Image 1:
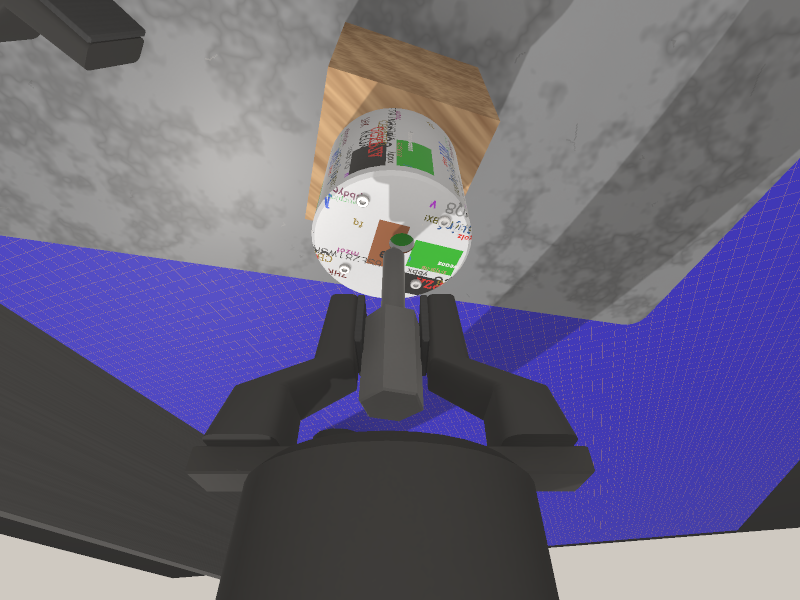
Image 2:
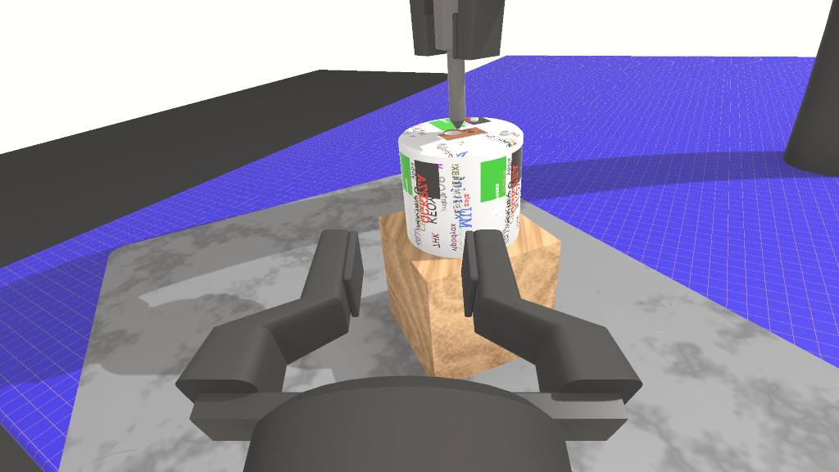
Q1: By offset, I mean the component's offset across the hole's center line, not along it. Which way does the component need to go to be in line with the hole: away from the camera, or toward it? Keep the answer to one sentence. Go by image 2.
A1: It needs to go away from the camera.
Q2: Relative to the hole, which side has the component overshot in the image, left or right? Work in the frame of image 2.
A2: Right
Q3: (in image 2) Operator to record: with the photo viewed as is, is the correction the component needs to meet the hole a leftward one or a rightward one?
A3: Leftward
